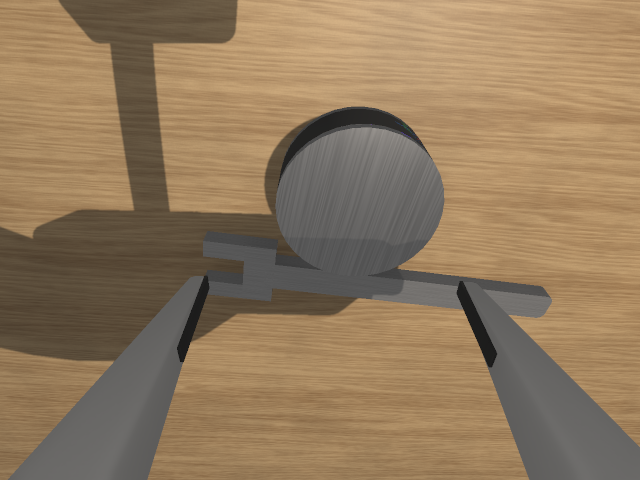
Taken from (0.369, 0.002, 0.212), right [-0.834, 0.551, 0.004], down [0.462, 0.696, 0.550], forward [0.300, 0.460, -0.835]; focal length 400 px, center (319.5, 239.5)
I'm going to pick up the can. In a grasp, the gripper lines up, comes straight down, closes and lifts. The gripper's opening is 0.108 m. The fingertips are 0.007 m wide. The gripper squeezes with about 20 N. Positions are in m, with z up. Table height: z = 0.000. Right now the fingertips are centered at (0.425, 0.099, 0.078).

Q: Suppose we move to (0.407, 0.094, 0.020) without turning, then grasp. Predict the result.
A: It's held firmly, and lifts cleanly.

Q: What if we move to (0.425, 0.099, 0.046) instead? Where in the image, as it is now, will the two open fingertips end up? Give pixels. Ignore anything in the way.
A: (223, 240) and (438, 245)

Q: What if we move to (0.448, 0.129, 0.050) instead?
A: (226, 303) and (424, 307)

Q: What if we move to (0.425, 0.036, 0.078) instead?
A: (87, 168) and (387, 176)

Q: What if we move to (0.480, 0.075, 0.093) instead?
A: (60, 325) and (321, 330)

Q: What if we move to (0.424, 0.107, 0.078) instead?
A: (222, 292) and (466, 297)

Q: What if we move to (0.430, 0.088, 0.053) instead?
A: (196, 237) and (422, 243)

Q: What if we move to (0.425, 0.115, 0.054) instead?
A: (242, 272) and (456, 276)

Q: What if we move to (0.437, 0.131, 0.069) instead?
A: (238, 322) and (453, 326)
